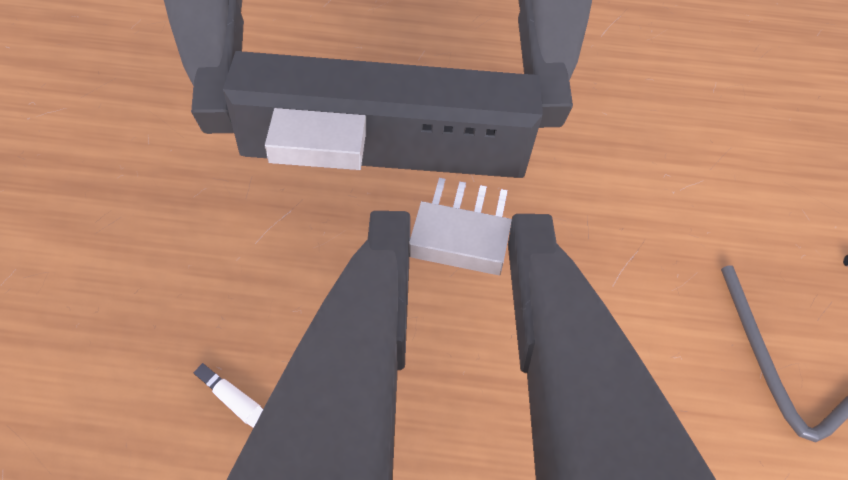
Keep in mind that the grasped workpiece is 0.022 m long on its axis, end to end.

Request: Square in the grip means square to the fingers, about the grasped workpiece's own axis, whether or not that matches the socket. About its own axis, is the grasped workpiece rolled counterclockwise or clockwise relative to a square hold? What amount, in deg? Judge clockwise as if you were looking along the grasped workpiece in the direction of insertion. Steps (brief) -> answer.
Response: Across its leading end, its midline runs from x=439, y=179 to x=507, y=192
Square in the fingers, that would run from x=439, y=179 to x=507, y=192
So it's rolled about 0°
Answer: 0°
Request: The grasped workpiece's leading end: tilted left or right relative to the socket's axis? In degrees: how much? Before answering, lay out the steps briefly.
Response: Leading end at x=472, y=186
20 mm back along its center line: x=456, y=254
If it were straight, that would be at x=472, y=254
The difference has a component of 15.8 px left
At about 4.44 px/mm, that's 15.8 / 4.44 = 3.6 mm
Its back end leans asin(3.6 / 20) = 10° that way, so its leading end points right
Answer: Right, 10°
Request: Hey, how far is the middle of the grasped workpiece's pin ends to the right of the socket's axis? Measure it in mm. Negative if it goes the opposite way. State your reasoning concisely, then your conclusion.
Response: Leading end at x=472, y=186, socket at x=458, y=130
Gap along the axis ≈ 8.9 mm
Pushed straight in, it lands at x=473, y=158
Its miss has a component of 14.7 px right
Scale that way ≈ 4.09 px/mm
Offset = 14.7 / 4.09 = 3.6 mm
Answer: +3.6
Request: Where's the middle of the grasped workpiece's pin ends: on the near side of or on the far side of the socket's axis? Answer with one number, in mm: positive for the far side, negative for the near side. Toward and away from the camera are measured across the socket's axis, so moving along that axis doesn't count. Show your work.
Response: Leading end at x=472, y=186, socket at x=458, y=130
Gap along the axis ≈ 8.9 mm
Pushed straight in, it lands at x=473, y=158
Its miss has a component of 27.6 px to the far side
Scale that way ≈ 2.82 px/mm
Offset = 27.6 / 2.82 = 9.8 mm
Answer: +9.8
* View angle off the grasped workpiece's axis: 52°
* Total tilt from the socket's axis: 10°
